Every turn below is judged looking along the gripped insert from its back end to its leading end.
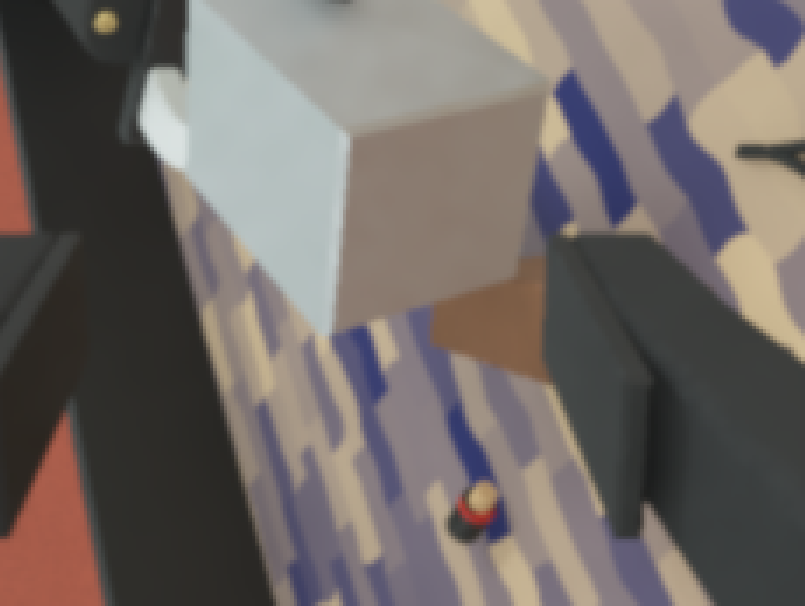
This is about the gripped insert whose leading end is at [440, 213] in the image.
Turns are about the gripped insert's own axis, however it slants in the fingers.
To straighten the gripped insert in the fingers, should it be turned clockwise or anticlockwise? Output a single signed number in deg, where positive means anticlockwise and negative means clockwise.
11
